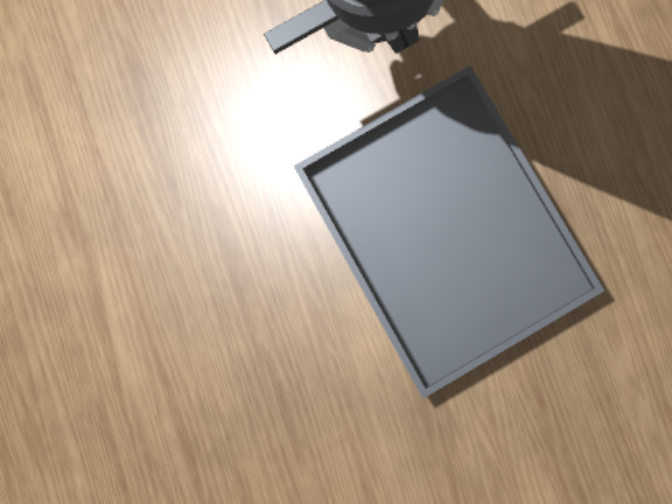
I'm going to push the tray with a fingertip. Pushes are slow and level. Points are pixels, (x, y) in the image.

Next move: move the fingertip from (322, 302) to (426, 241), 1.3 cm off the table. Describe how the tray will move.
It slides along with almost no turn.

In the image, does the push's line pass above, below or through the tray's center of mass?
Through it

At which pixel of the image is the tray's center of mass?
(448, 229)
